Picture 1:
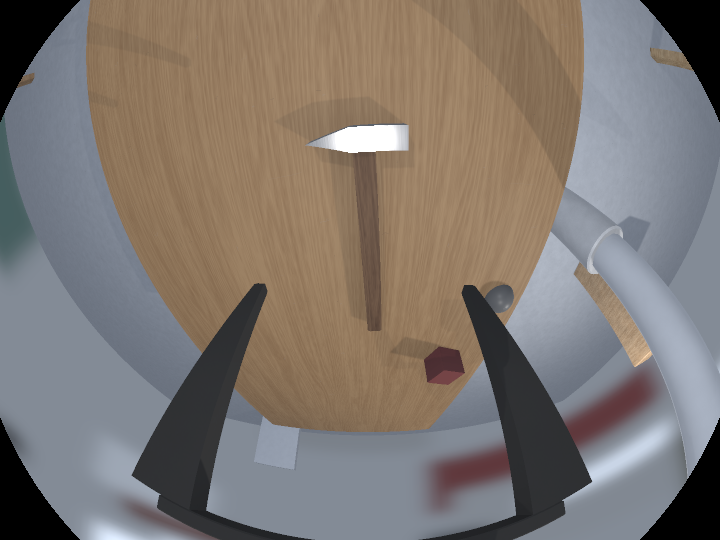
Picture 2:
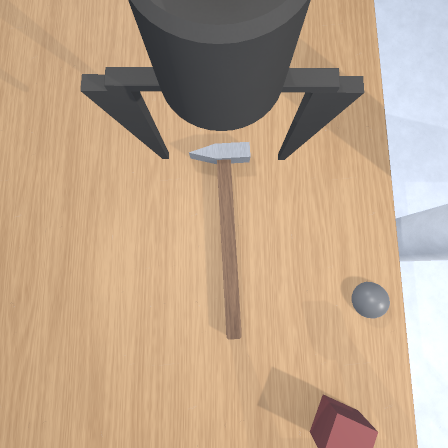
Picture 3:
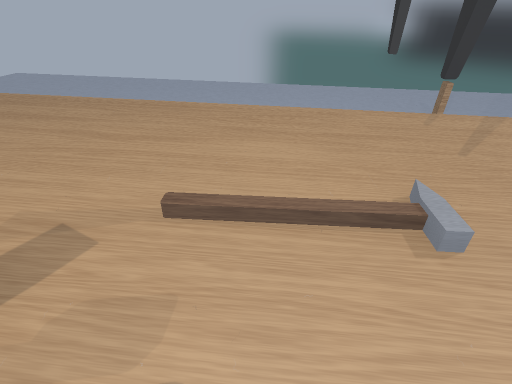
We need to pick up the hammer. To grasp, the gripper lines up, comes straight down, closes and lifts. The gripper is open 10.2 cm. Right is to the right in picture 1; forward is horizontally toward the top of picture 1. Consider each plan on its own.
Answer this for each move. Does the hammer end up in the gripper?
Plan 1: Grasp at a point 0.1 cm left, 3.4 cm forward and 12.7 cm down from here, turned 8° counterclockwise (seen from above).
Yes
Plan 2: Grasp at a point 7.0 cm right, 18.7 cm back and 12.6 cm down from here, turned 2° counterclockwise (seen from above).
No
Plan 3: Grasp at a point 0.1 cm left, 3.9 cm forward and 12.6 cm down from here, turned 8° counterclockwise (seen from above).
Yes
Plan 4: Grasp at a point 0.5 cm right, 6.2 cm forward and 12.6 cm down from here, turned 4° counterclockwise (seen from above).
No
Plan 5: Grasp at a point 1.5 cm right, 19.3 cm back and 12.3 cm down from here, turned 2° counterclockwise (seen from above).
No
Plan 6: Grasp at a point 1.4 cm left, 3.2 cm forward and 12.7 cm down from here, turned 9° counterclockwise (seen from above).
Yes
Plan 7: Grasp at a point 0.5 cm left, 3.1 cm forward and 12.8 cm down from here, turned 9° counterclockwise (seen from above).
Yes
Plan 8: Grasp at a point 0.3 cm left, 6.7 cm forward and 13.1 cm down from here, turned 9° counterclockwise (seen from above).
No
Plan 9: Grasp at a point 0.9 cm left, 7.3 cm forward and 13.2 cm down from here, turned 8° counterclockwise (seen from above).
No
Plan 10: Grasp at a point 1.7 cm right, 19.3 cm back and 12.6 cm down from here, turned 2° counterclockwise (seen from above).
No
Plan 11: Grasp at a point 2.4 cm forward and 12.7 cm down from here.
Yes
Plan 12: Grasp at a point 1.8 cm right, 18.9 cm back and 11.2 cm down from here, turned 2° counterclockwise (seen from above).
No
